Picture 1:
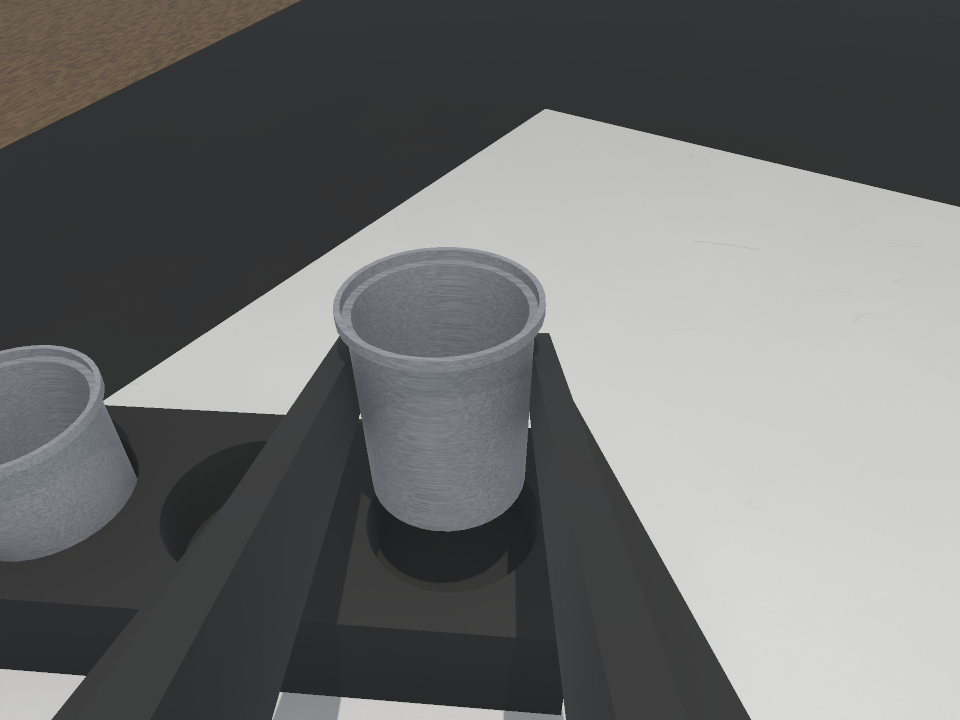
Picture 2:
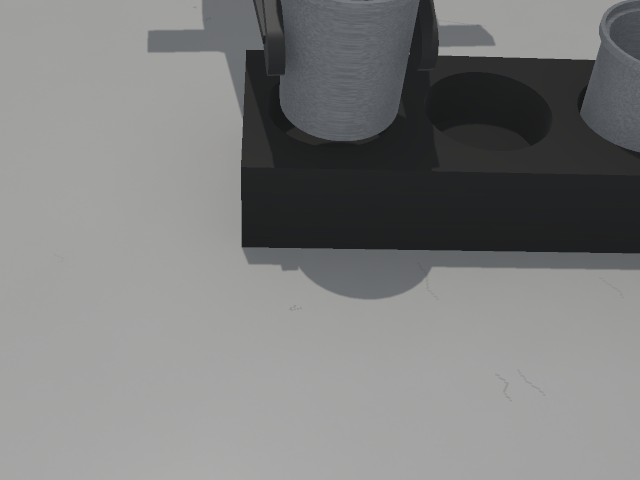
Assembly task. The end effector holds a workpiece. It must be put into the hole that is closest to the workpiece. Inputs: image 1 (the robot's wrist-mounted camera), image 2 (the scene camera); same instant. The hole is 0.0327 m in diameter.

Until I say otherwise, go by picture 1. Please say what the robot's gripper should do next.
Tilt the workpiece's tail end 3° toward the camera, pivoting on its bottom. Move the workpiece 6 mm toward the camera. Then push it straight in.
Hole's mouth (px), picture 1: x=453, y=515
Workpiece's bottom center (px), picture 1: x=449, y=471
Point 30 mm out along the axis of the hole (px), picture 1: x=446, y=400
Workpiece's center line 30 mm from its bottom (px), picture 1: x=442, y=343
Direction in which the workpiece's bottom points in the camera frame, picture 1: [0.01, 0.80, 0.60]
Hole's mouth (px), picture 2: x=331, y=105
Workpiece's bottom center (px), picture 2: x=339, y=100
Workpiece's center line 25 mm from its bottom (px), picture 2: x=347, y=13
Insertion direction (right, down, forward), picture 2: [-0.06, 0.70, 0.71]
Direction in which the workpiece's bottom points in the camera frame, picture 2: [-0.06, 0.65, 0.75]
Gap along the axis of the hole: 6 mm
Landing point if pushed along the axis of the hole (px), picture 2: x=337, y=119
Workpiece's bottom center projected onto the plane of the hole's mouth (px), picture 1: x=450, y=491
